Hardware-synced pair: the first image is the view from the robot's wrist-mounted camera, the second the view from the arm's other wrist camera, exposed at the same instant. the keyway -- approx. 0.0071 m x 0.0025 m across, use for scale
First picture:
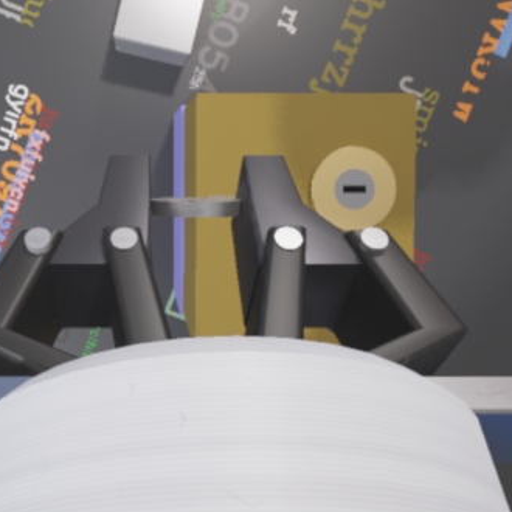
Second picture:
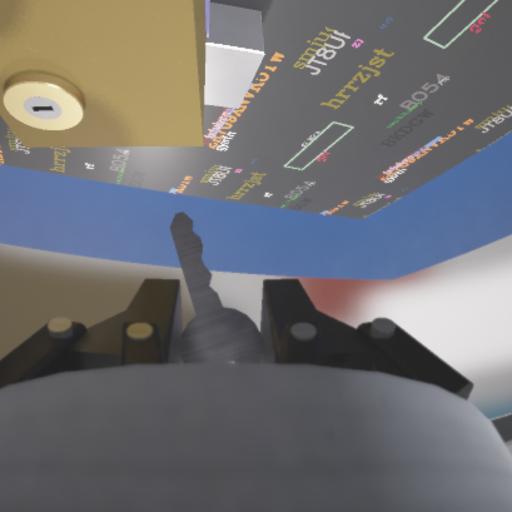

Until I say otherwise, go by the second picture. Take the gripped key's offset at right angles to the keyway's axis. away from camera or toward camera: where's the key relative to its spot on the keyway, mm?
toward camera, 15.1 mm
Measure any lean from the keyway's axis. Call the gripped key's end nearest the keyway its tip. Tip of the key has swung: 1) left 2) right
1
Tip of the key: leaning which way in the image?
Left
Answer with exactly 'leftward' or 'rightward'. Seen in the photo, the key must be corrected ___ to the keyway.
leftward
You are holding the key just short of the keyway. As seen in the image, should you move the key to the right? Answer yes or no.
No
